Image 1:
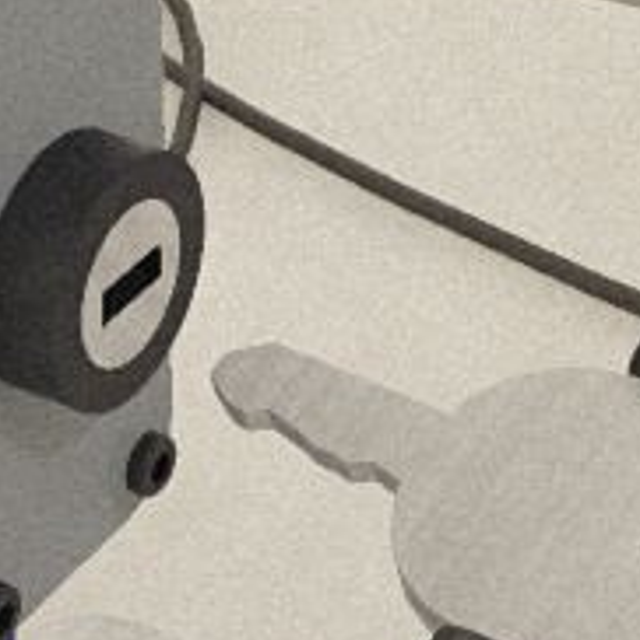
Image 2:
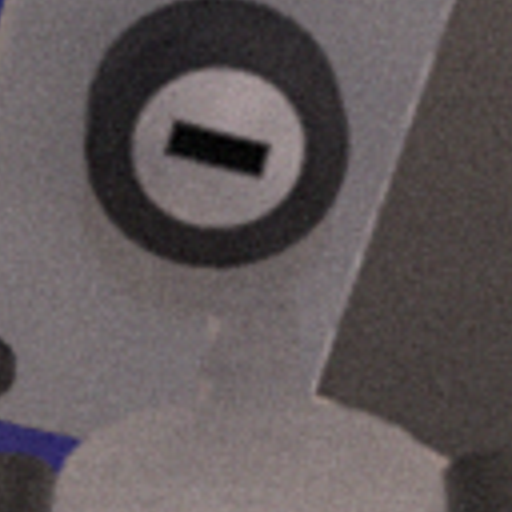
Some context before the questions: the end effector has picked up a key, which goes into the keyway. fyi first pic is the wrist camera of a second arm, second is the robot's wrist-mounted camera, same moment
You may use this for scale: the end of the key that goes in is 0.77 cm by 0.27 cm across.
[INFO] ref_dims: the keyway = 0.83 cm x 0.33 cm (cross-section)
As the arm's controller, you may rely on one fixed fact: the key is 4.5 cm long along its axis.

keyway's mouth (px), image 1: (131, 284)
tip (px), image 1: (220, 372)
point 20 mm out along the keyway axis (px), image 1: (356, 362)
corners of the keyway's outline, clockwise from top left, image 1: (100, 293), (160, 241), (161, 275), (102, 327)
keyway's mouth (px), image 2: (218, 149)
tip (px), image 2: (249, 300)
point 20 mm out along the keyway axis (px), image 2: (230, 254)
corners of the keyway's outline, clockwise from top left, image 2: (174, 118), (273, 144), (261, 179), (162, 154)
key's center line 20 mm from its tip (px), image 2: (249, 425)
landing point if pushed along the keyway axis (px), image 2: (246, 276)
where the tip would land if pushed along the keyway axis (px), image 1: (173, 355)
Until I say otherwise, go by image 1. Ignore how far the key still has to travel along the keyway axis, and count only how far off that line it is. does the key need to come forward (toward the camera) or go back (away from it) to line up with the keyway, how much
forward, 10.8 mm
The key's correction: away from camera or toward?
Toward the camera.
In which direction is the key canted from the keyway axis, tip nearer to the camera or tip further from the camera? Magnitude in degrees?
further, 1.3°
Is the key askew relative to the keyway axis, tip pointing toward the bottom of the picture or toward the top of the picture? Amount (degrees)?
up, 3.0°
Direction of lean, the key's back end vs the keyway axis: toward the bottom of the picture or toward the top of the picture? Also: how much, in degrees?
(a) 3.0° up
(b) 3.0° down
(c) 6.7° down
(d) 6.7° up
b
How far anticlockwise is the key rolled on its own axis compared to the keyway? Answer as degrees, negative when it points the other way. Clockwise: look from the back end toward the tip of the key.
17.0
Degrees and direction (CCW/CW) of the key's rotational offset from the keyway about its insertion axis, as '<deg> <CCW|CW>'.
17.0 CCW
